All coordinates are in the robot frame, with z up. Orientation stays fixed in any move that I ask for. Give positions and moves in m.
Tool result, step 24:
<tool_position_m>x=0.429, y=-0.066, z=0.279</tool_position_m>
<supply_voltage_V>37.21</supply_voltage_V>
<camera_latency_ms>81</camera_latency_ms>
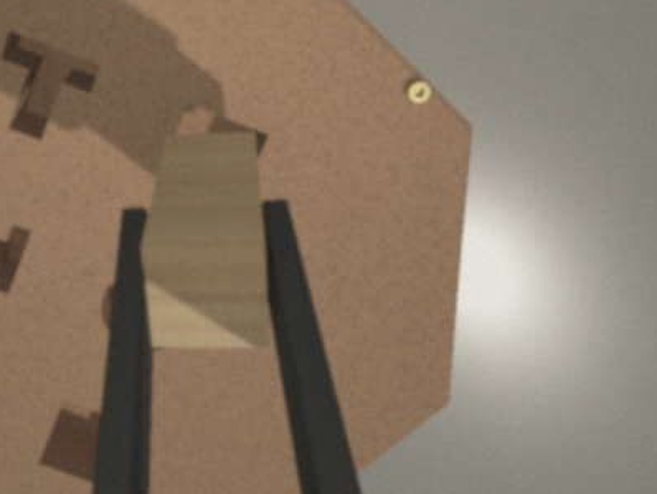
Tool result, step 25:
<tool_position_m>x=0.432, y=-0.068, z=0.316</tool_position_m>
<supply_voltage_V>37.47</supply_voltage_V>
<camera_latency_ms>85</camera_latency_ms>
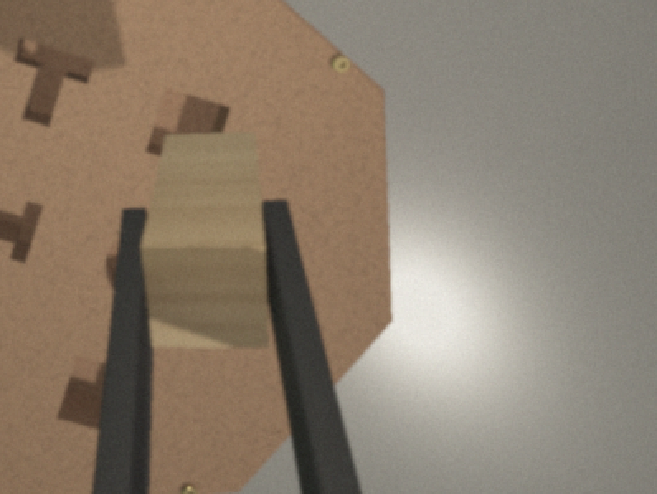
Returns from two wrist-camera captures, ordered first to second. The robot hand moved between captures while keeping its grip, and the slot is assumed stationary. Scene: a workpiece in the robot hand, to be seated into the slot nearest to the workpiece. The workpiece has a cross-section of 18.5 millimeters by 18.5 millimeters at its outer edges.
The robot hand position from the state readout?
x=0.432, y=-0.068, z=0.316
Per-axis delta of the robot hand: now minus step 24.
x=0.003, y=-0.002, z=0.037
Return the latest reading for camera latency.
85 ms
